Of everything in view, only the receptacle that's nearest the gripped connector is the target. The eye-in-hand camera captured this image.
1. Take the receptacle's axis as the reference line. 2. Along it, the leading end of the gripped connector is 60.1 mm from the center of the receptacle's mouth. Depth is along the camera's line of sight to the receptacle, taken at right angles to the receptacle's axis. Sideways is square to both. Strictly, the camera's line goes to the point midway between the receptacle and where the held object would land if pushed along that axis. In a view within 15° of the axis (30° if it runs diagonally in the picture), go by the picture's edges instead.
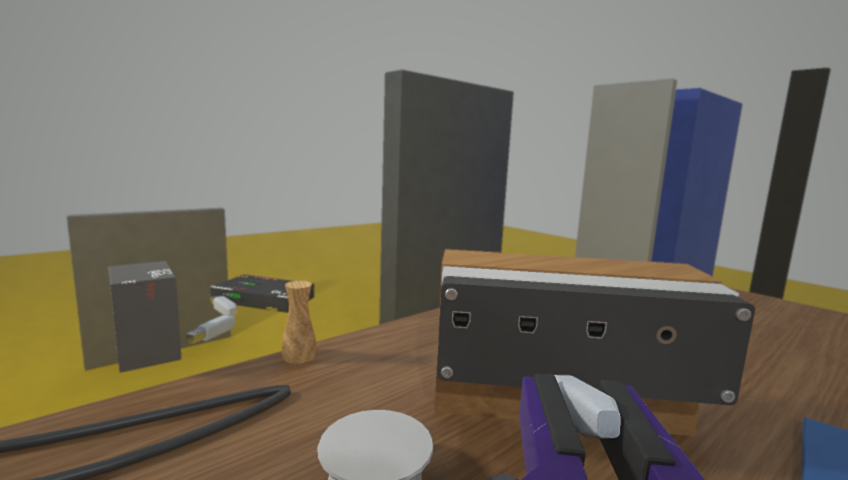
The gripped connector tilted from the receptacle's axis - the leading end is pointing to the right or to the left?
Left
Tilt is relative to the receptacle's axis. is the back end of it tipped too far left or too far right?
right
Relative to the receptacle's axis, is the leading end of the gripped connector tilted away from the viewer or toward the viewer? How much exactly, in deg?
11 deg away
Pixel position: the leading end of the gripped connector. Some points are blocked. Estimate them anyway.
(548, 384)
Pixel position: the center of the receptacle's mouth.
(527, 324)
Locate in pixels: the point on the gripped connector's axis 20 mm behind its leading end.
(571, 399)
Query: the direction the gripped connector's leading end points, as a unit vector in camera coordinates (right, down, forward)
[-0.10, 0.07, 0.99]
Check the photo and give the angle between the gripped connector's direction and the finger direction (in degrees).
19
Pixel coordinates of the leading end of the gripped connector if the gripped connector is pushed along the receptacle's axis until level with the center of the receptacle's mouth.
(527, 324)
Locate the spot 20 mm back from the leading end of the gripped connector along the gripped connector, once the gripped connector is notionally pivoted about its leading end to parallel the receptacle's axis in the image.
(559, 414)
